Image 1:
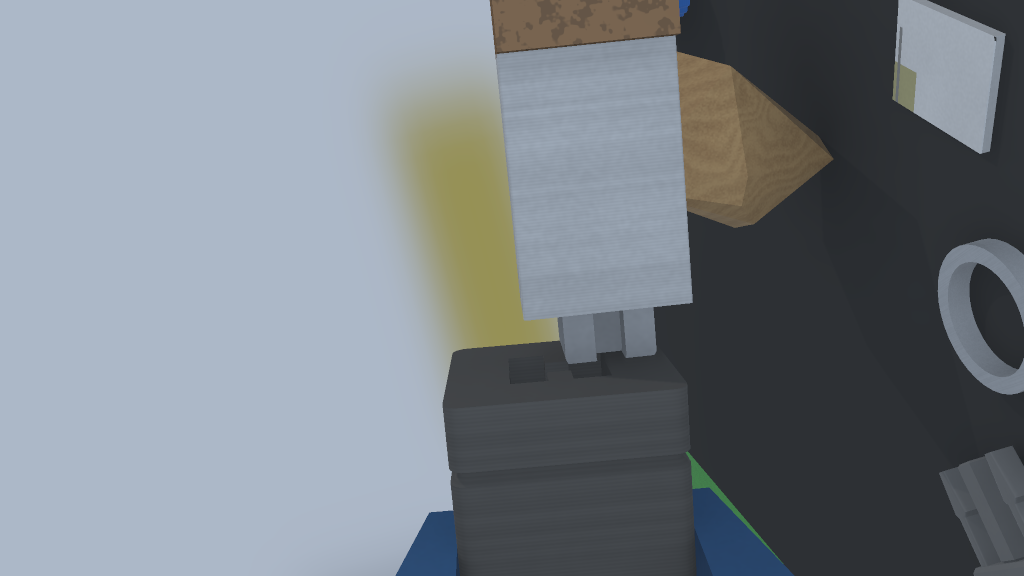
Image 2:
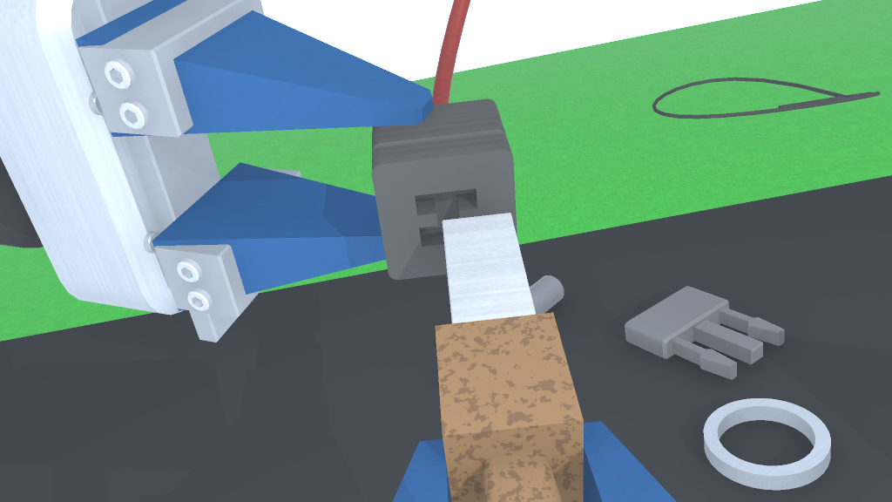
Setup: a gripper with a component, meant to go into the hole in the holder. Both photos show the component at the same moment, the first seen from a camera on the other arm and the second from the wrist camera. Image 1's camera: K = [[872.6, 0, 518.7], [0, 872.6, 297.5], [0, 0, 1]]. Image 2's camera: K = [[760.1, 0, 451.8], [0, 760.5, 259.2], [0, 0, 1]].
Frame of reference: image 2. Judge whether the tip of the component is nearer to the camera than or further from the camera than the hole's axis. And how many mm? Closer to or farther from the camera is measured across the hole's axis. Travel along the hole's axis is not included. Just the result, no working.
further, 6 mm

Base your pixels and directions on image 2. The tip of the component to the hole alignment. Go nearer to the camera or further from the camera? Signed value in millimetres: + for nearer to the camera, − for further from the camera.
+6

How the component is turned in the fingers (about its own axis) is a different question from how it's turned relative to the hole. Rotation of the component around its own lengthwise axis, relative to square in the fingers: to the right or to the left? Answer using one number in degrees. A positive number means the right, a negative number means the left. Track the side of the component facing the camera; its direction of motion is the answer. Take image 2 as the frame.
0

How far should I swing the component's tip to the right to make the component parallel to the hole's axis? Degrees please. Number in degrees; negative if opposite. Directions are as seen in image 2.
-1

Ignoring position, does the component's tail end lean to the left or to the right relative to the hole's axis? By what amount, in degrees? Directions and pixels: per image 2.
left, 1°

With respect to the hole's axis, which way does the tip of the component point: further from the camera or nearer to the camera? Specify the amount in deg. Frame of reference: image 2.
further, 1°

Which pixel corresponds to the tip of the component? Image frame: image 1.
(606, 348)

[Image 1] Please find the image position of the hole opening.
(557, 366)

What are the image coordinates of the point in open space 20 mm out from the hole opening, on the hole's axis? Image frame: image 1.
(543, 188)

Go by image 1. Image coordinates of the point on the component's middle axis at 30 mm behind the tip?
(584, 89)

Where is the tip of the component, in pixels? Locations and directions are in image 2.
(477, 244)

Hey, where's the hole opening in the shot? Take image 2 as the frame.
(448, 218)

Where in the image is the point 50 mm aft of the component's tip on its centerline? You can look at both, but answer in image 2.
(511, 448)

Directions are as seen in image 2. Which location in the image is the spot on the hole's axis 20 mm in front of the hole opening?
(457, 283)

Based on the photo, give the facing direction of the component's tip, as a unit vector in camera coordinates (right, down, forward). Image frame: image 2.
[-0.06, -0.55, 0.83]

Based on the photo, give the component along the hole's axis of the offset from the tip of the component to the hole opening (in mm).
0 mm

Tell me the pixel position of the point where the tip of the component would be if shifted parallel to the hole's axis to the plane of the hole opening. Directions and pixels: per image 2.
(477, 243)

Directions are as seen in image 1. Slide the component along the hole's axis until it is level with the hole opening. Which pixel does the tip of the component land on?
(606, 351)
